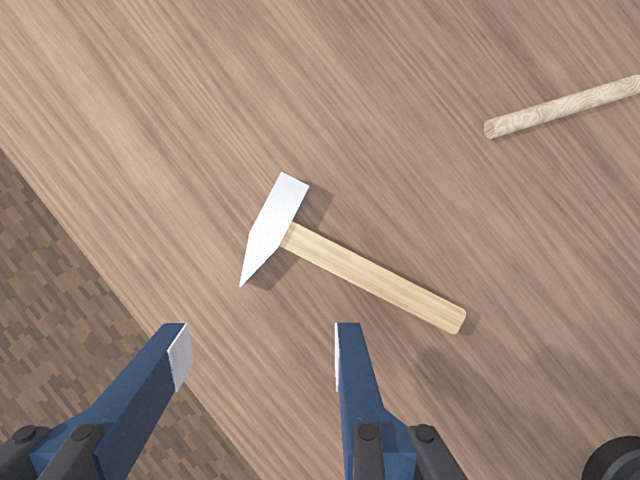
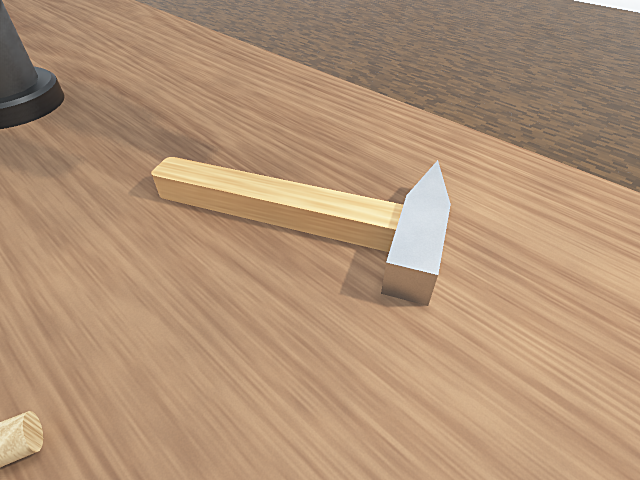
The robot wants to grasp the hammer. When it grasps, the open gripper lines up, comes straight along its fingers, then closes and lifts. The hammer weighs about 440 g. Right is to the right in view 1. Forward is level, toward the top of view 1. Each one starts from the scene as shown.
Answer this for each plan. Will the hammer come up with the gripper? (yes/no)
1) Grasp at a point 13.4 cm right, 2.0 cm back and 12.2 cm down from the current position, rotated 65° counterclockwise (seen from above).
no
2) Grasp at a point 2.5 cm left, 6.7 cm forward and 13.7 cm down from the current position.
no
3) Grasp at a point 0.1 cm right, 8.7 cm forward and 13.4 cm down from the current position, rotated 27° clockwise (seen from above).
yes
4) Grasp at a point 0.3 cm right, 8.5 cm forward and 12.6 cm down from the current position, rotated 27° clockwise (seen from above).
yes
